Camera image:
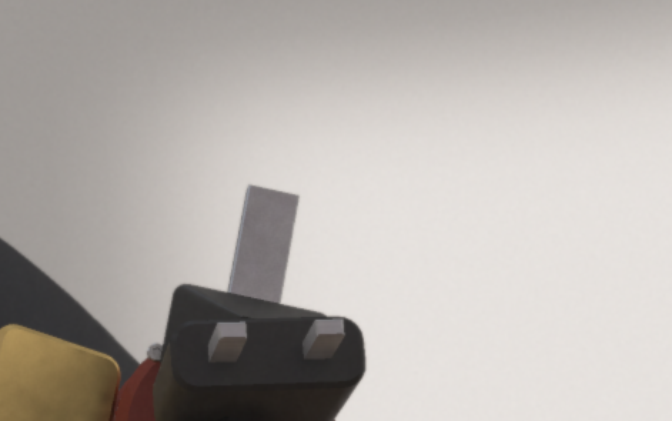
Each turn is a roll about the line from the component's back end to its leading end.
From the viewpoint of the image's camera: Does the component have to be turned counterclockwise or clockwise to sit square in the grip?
Clockwise

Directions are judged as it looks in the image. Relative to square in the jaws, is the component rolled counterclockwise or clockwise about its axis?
Counterclockwise
